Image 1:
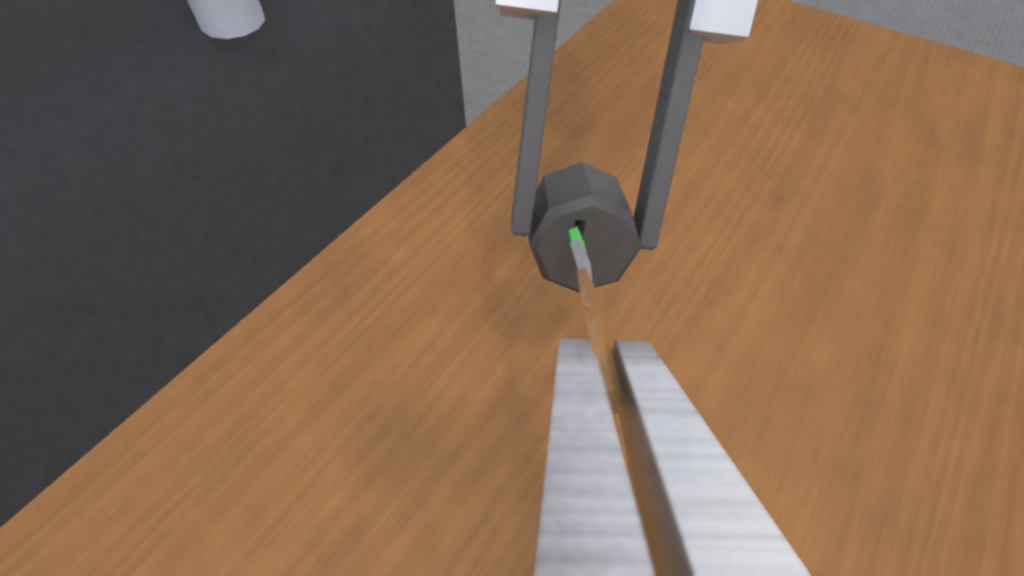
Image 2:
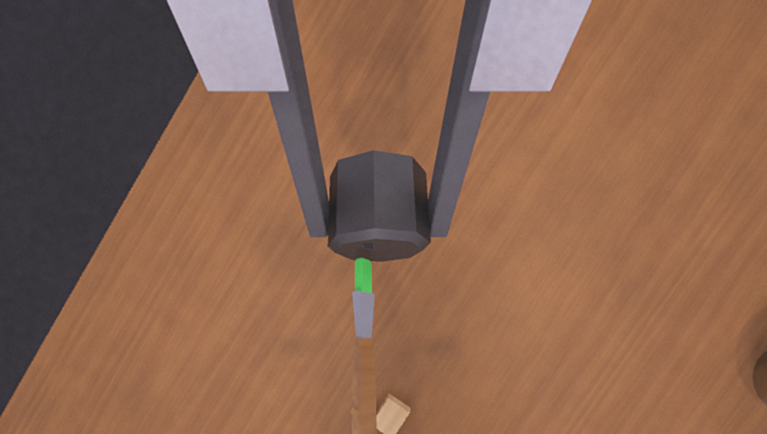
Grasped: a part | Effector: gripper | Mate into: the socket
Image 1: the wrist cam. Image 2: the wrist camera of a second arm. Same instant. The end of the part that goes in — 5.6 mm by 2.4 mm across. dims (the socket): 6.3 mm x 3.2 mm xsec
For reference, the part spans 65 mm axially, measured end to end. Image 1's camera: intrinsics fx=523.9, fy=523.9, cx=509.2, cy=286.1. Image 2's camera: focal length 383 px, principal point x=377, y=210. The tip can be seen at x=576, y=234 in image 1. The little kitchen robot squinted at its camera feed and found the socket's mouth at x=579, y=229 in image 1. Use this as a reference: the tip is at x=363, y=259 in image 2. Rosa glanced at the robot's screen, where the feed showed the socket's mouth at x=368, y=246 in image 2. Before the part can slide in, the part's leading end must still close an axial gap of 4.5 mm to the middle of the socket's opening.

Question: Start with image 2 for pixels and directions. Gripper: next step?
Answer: Twist the part 28 degrees clockwise, as seen from its tail end. Shift the part 1.6 mm to the right and 0.6 mm further from the camera. Then push it straight in.
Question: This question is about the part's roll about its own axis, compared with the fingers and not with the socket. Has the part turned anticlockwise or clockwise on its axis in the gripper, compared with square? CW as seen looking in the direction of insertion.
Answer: anticlockwise
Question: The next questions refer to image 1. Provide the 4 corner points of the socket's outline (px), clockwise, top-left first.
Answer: x=575, y=220, x=586, y=220, x=583, y=239, x=572, y=239
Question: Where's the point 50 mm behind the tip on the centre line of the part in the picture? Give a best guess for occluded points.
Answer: x=601, y=347
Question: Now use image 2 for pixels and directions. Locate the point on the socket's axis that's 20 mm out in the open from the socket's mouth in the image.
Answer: x=368, y=311
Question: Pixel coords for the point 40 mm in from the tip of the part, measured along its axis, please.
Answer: x=364, y=403
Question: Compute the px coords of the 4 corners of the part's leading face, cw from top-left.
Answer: x=356, y=258, x=361, y=257, x=369, y=260, x=364, y=261
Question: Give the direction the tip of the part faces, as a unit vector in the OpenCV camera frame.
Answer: [-0.02, -0.93, 0.36]
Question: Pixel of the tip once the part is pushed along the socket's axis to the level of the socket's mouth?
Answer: x=363, y=245
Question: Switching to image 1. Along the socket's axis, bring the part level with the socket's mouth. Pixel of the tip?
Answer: x=574, y=227
